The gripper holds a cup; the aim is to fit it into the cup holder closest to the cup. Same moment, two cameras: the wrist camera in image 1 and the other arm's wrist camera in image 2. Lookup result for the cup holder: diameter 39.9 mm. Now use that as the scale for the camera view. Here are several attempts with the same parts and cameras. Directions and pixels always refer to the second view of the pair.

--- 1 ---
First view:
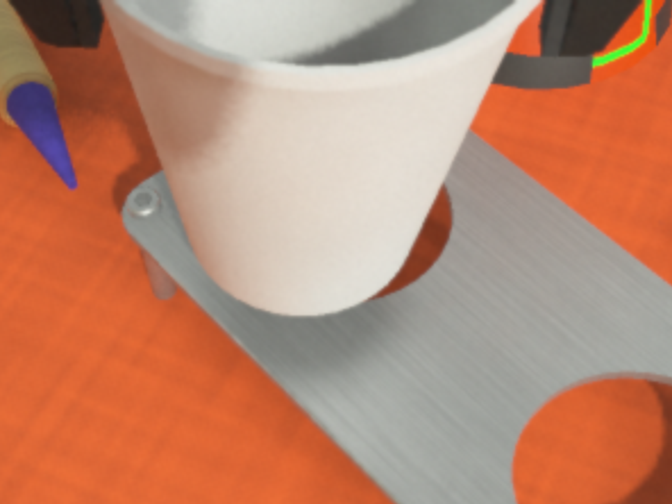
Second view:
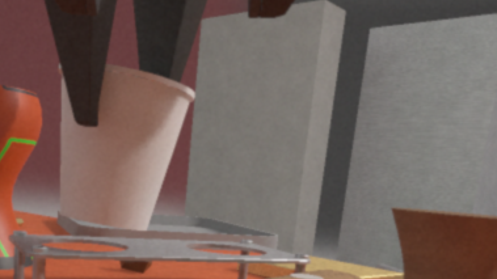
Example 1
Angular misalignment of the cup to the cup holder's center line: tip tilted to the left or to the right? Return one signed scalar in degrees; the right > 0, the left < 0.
-6.5
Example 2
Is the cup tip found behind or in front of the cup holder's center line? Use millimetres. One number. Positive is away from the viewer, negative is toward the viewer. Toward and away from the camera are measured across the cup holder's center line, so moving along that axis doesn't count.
-10.8
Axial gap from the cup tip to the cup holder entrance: 11.5 mm

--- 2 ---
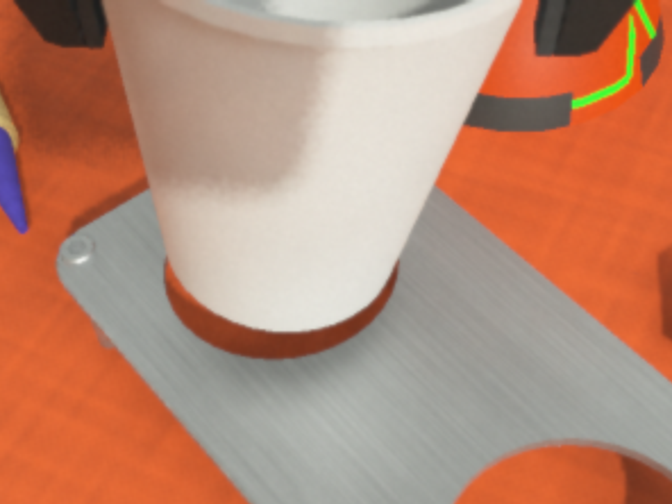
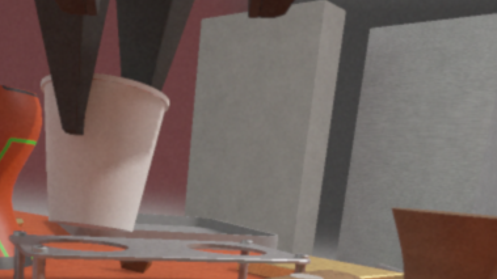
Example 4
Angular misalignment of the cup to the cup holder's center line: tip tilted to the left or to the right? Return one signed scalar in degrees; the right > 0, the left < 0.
-3.5
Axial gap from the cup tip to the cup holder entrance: 8.2 mm
